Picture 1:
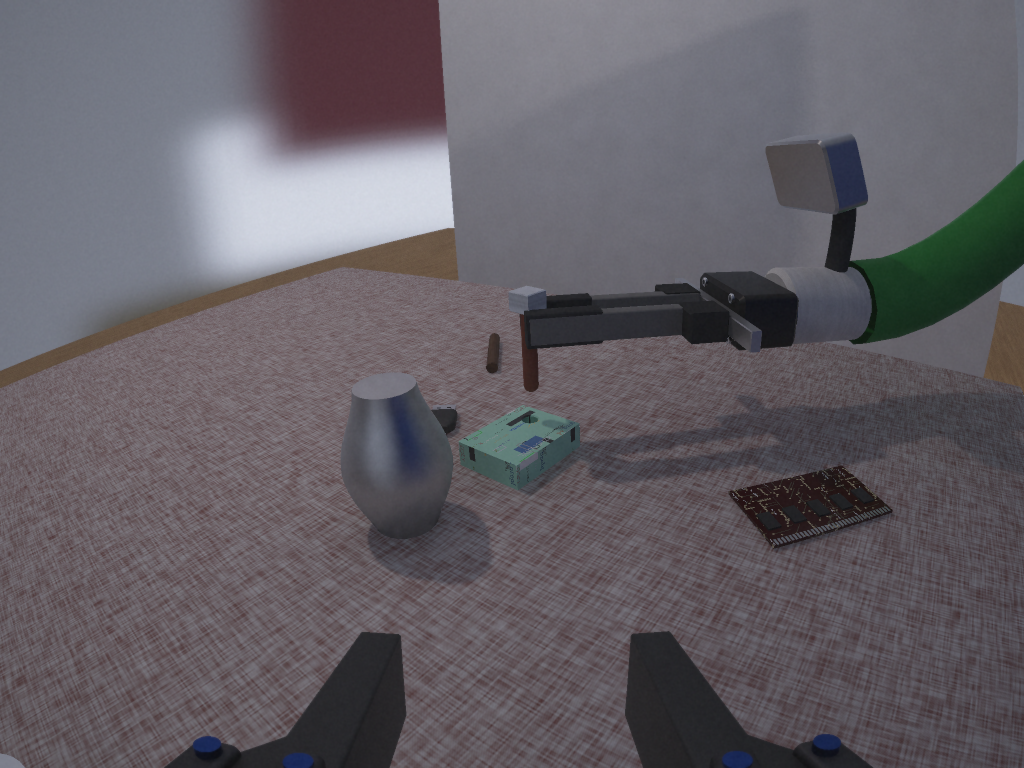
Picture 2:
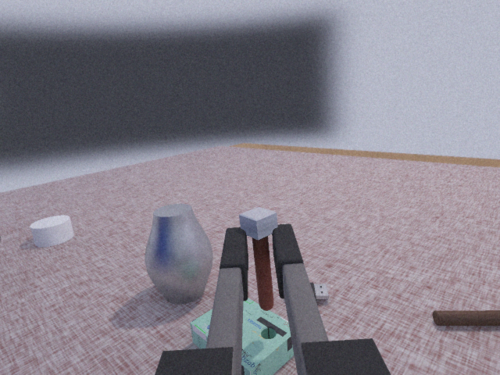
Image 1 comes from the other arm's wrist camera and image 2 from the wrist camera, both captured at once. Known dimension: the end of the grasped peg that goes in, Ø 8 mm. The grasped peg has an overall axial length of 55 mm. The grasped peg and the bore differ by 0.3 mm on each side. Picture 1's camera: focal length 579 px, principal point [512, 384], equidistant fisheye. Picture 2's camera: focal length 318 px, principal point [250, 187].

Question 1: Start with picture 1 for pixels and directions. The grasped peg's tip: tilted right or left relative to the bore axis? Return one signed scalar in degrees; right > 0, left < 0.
0
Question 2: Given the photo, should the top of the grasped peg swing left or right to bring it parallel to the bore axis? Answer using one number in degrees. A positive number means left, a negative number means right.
0
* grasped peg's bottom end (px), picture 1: [531, 391]
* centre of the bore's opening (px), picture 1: [530, 418]
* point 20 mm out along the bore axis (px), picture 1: [528, 384]
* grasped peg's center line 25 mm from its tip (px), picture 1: [529, 347]
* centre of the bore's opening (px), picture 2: [268, 332]
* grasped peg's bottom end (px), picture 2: [267, 309]
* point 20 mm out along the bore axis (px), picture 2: [266, 301]
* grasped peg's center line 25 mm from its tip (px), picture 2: [262, 267]
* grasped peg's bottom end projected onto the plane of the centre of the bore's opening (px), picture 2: [268, 334]
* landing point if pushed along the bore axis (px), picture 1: [532, 418]
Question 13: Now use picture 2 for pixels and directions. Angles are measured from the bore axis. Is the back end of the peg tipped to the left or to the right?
left
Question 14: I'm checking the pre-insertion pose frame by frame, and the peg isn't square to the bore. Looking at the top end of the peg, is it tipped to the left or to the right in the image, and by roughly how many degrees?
To the left, about 2°
